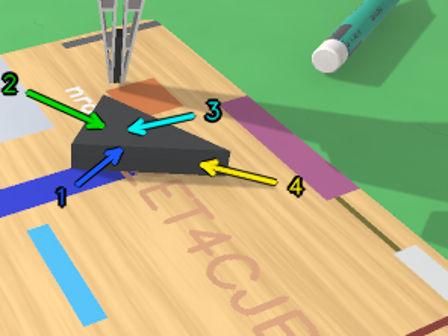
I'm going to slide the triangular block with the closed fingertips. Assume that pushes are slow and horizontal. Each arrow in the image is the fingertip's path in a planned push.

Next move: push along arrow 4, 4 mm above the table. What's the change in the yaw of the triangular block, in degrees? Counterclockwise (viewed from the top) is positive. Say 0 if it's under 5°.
0
